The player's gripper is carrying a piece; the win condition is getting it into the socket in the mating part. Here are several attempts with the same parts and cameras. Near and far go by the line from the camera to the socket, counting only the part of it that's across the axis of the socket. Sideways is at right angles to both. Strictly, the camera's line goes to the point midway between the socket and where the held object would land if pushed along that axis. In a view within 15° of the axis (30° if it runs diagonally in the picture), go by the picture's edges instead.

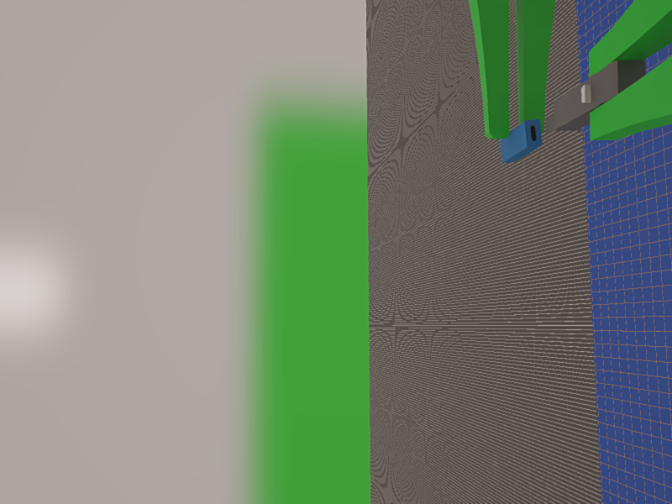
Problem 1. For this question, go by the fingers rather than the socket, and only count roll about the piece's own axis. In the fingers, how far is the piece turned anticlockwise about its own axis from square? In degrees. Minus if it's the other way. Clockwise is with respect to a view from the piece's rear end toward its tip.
0
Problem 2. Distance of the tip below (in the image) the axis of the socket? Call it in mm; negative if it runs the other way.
0
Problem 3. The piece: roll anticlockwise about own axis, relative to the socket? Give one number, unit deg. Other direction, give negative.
-5
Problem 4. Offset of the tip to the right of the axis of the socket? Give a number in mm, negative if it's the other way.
1
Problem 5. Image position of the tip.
(547,127)
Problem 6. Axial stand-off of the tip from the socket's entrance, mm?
7 mm

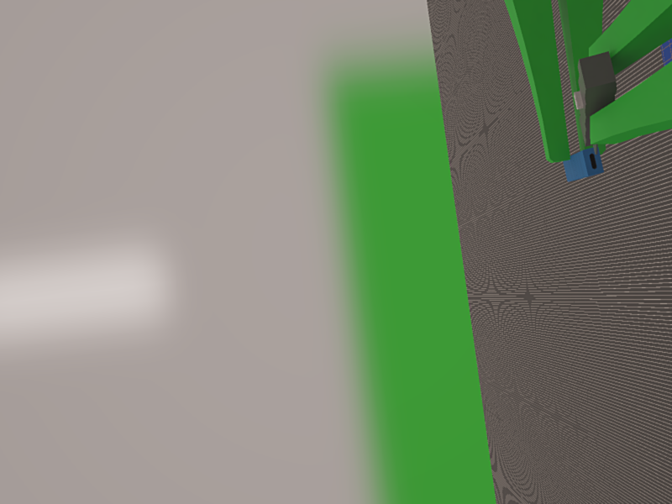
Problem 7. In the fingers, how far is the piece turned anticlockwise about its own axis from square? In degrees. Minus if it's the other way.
10
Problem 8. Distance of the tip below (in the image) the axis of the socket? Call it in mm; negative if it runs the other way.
-2
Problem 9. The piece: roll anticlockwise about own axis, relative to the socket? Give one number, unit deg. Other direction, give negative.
-3
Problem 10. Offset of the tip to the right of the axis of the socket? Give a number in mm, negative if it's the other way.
-2
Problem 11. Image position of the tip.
(594,148)
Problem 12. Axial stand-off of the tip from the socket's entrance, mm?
Hard to tell when looking along the axis: probably 0 to 16 mm. A side view would settle it.

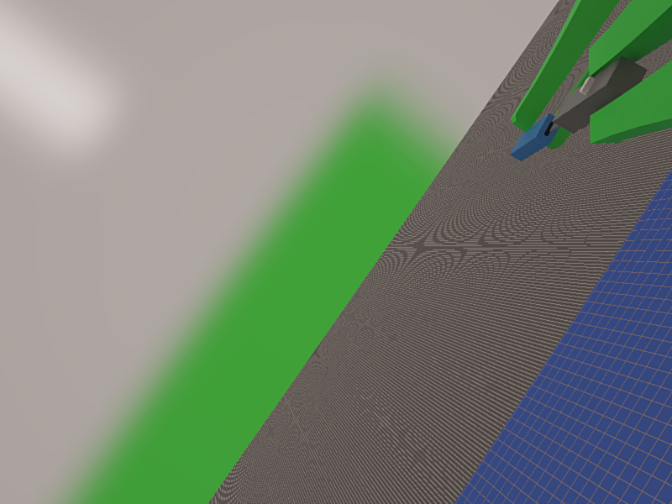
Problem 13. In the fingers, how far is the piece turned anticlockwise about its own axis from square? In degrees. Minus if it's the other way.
-30
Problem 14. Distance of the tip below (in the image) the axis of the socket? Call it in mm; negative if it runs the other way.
0
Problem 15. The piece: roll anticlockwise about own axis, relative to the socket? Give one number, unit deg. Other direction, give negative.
0
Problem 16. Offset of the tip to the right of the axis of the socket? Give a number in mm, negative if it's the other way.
0
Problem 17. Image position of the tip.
(553,125)
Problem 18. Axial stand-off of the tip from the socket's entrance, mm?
3 mm

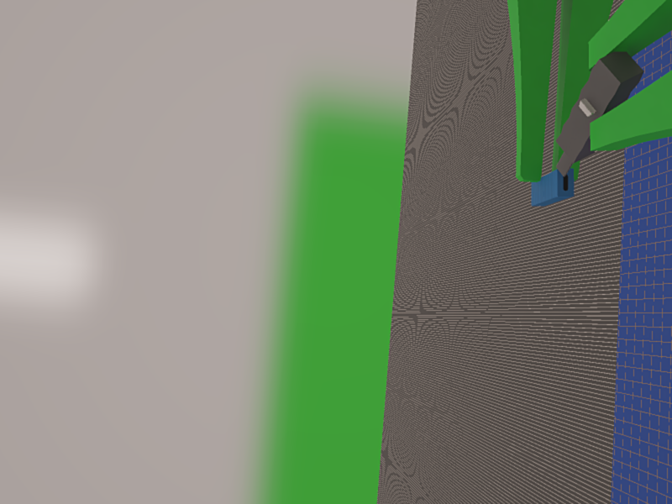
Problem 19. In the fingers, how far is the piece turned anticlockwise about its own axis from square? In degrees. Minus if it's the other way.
28
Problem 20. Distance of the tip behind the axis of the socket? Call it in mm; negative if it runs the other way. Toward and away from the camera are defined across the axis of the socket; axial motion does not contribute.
-1
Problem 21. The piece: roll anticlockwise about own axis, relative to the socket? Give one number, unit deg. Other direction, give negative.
28
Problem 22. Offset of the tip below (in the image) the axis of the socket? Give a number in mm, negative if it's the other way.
-3
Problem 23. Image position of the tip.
(560,171)
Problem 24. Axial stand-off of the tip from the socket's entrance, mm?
2 mm

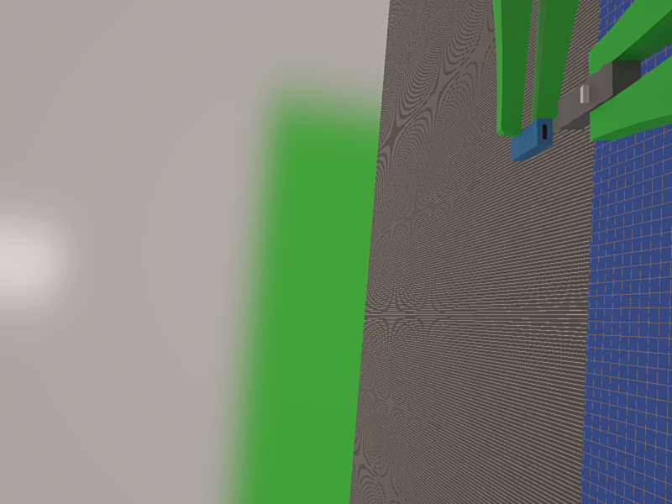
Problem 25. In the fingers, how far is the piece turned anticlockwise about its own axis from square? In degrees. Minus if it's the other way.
0
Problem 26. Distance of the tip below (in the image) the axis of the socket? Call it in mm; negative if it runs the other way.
0
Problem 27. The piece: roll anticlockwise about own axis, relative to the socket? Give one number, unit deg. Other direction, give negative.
0
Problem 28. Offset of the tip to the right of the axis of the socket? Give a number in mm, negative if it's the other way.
0
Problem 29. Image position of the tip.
(553,125)
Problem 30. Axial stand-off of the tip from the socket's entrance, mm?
7 mm

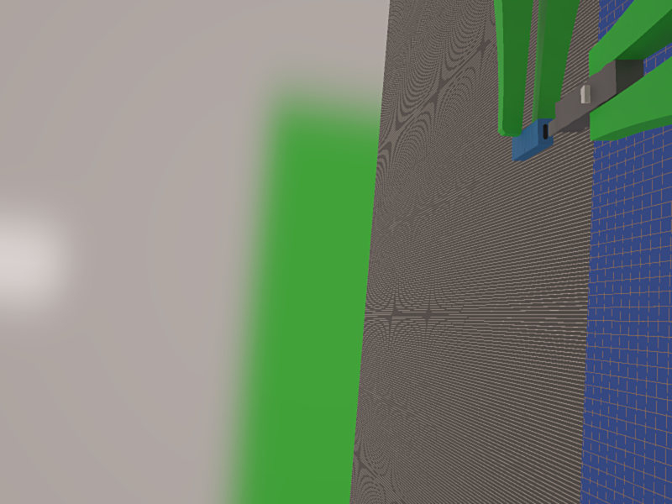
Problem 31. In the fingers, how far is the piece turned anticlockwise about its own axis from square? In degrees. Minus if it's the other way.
0
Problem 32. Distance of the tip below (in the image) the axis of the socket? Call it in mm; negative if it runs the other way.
2
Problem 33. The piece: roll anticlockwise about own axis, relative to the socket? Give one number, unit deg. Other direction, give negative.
0
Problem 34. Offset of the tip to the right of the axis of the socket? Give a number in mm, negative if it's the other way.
-2
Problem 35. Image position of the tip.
(549,129)
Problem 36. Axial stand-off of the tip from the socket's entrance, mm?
10 mm

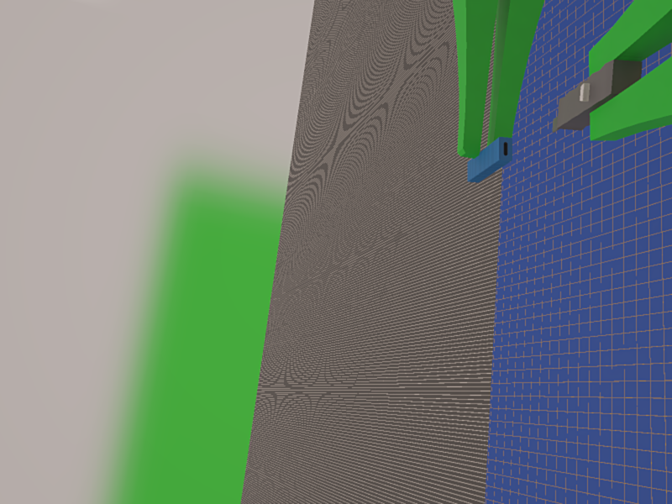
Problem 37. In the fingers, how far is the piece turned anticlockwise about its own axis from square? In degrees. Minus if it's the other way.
-5
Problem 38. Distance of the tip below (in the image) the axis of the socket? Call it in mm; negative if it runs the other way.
3
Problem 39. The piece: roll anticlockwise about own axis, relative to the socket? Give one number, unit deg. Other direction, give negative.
-2
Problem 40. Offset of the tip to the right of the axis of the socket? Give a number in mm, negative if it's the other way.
0
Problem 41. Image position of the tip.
(553,125)
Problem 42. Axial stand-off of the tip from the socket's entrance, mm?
28 mm

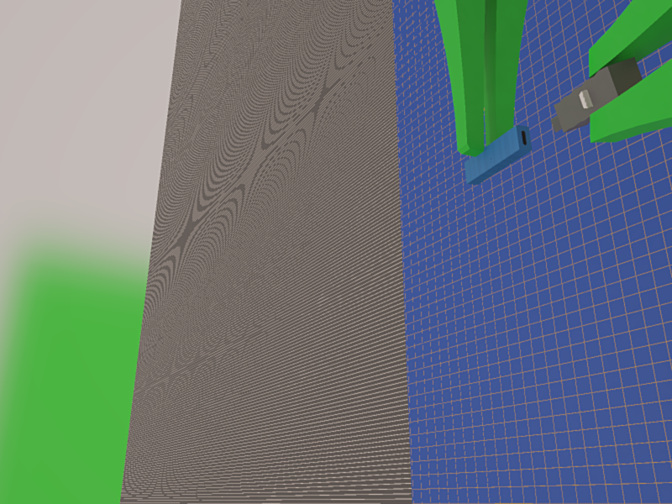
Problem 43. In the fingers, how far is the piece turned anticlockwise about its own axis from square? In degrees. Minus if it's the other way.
19
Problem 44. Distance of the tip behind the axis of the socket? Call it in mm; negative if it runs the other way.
0
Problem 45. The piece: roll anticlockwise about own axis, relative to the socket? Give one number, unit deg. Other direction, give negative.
19
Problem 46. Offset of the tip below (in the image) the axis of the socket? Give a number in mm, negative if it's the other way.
2
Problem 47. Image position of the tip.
(553,125)
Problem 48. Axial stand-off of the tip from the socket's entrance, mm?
10 mm
